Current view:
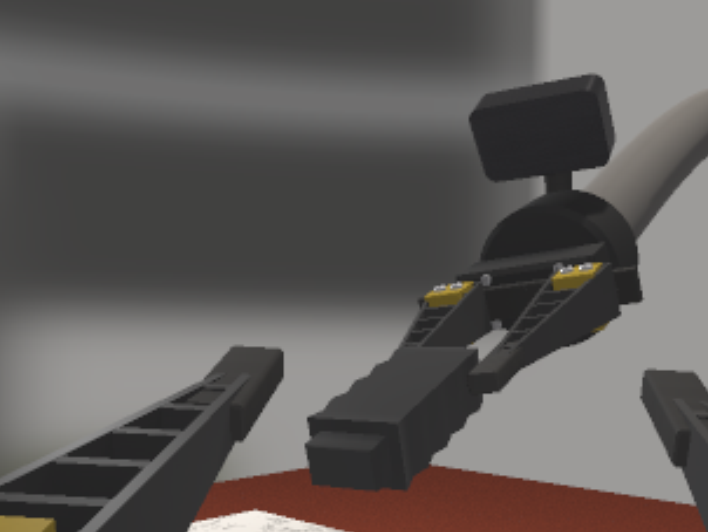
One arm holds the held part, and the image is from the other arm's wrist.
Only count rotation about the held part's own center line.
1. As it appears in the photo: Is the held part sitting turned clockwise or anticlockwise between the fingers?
Clockwise

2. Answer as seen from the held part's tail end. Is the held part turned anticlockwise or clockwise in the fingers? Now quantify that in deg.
Anticlockwise, 7°

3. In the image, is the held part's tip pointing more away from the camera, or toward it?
Toward
